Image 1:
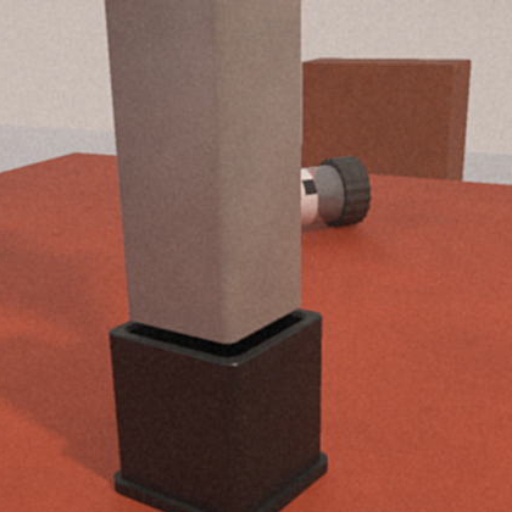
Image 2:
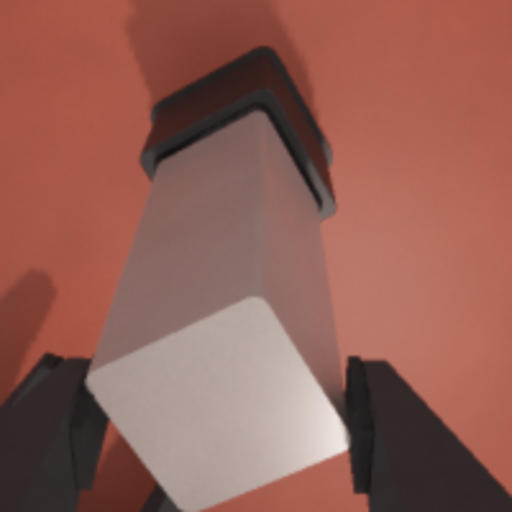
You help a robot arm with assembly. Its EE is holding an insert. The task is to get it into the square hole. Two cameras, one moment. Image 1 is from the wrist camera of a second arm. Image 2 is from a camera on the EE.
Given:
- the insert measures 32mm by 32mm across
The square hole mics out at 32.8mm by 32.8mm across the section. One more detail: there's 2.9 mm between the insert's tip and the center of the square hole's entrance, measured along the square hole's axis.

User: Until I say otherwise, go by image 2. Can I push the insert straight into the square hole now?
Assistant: Yes. It's lined up and straight, so slide it straight in.
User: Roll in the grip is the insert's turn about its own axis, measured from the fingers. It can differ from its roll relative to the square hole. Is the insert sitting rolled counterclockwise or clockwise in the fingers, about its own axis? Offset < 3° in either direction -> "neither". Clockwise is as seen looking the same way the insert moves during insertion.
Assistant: Counterclockwise
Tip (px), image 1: (216,311)
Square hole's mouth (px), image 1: (216,322)
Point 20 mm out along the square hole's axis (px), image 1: (213,244)
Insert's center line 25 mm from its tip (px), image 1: (212,212)
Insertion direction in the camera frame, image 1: [0.04, 0.92, 0.39]
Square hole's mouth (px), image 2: (238,184)
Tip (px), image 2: (238,188)
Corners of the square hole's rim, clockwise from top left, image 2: (152,161), (263,102), (323,207), (215,261)
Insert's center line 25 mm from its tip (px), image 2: (235,225)
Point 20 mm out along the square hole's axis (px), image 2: (236,213)
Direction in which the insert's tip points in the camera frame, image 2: [0.04, -0.31, 0.95]
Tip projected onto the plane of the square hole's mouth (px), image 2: (238,184)
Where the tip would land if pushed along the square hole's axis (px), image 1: (216,322)
